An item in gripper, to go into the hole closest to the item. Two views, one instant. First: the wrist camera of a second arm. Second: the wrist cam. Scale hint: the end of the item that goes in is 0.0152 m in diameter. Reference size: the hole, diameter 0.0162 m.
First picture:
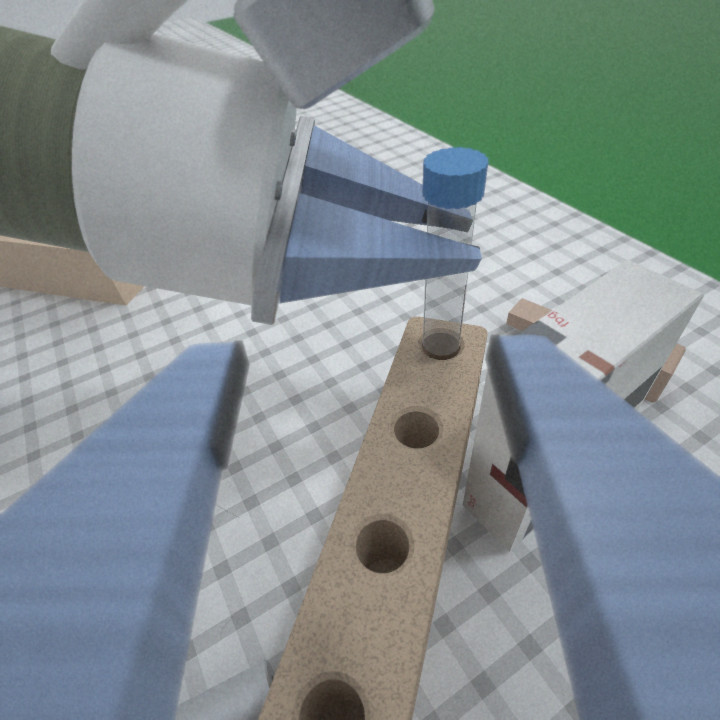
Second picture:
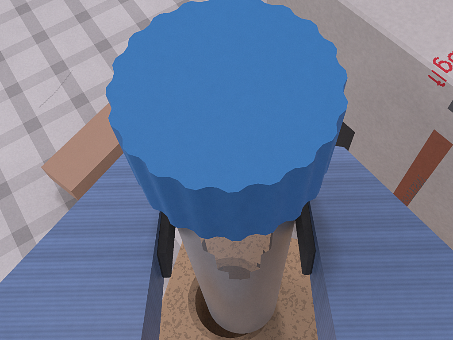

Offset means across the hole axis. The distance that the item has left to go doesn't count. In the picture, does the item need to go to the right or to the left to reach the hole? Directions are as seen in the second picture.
It needs to go to the left.
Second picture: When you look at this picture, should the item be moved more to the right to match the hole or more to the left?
left
